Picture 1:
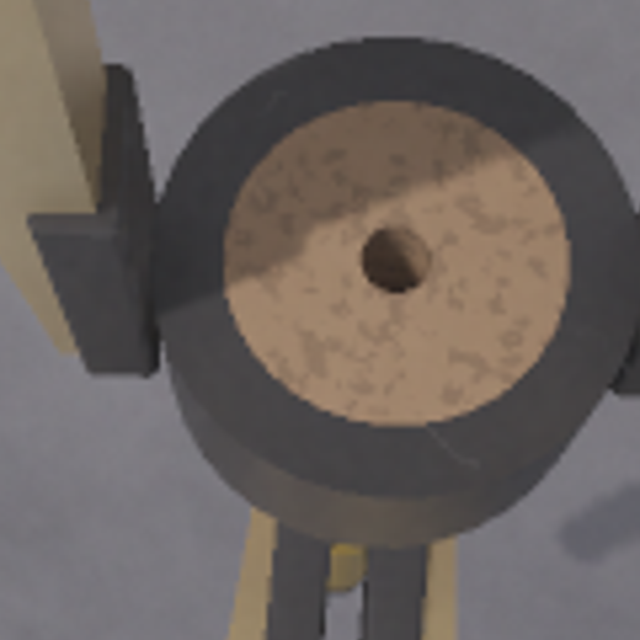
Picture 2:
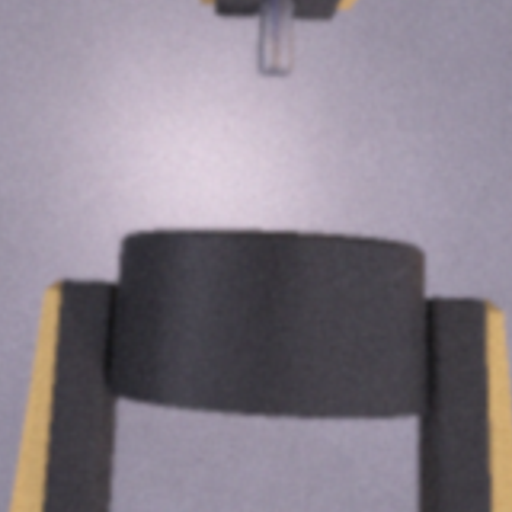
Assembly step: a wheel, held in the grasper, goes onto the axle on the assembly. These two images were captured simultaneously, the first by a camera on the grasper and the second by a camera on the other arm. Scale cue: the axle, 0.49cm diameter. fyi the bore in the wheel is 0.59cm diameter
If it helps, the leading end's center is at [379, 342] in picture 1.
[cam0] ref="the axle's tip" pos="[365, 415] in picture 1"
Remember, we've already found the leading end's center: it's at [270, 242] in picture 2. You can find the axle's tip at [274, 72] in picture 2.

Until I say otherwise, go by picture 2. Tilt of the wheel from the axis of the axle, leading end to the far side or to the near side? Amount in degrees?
0 degrees
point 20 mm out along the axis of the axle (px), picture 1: [377, 355]
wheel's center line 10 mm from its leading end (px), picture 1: [387, 303]
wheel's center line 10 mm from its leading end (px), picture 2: [268, 319]
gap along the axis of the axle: 23.8 mm
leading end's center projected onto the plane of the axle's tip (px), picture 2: [274, 72]
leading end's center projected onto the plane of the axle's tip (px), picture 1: [365, 415]
